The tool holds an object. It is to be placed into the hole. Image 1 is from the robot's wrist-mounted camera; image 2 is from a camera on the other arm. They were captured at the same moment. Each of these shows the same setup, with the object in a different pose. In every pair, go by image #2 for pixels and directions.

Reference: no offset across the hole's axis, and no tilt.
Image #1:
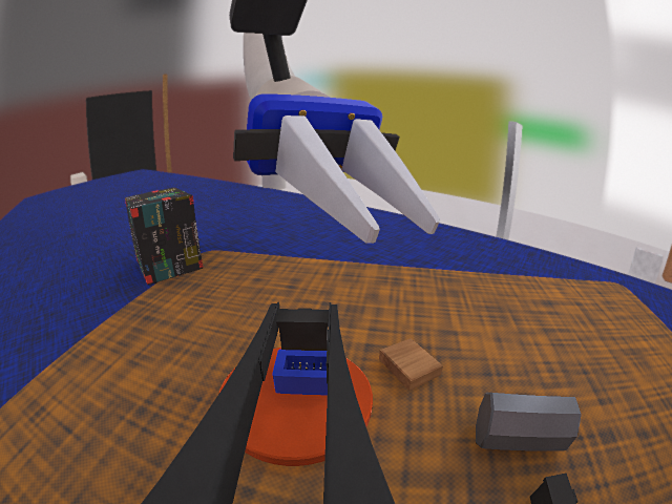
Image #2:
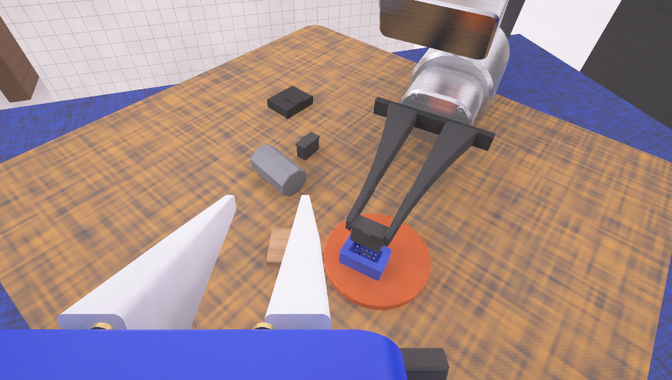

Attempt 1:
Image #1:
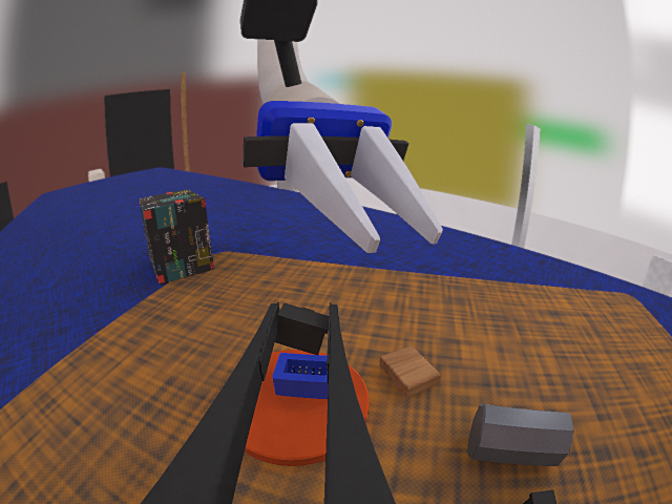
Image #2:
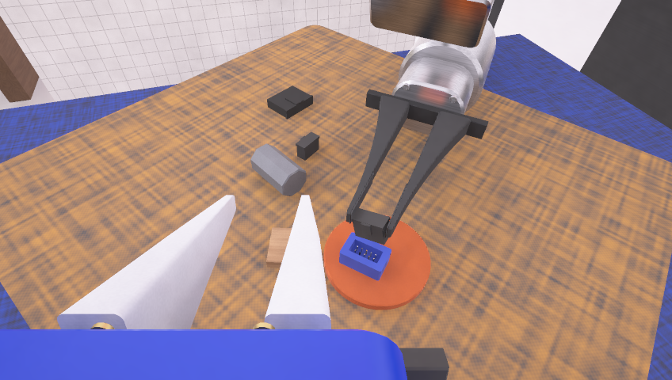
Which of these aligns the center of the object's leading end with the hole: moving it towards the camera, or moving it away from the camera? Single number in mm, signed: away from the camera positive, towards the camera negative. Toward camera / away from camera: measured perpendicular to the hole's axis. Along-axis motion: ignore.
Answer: -1.3
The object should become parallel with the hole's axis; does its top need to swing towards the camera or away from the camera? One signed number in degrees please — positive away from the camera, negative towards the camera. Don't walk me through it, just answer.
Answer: -5
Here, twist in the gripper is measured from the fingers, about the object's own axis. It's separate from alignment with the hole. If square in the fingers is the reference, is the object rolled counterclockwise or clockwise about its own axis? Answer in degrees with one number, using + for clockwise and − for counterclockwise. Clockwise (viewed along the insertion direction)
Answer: 7
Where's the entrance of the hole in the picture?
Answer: (365, 251)
